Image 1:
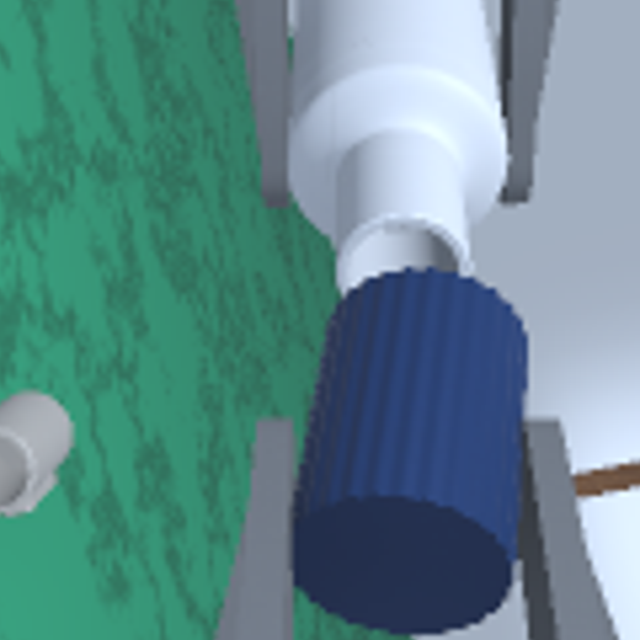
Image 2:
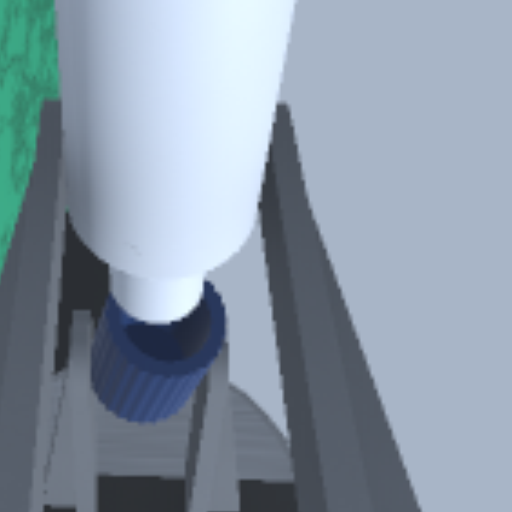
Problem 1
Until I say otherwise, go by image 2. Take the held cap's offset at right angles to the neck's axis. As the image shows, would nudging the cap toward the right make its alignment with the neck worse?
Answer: Yes
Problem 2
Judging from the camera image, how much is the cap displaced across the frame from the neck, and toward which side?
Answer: 2.0 mm toward the right
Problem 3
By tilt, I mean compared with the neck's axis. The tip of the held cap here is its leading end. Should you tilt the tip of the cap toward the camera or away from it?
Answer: away
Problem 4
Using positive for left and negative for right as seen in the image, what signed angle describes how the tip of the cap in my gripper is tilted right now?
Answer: -8°
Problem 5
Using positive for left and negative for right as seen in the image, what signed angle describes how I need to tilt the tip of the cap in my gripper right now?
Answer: 8°
